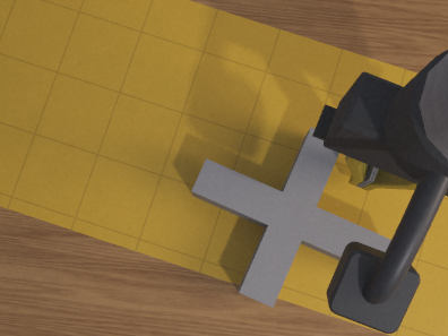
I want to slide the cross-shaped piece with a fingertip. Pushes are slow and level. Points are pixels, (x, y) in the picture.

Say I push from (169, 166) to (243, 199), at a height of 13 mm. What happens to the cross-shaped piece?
It slides along with almost no turn.

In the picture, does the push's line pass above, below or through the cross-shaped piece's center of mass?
Through it

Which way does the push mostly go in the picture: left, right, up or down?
right
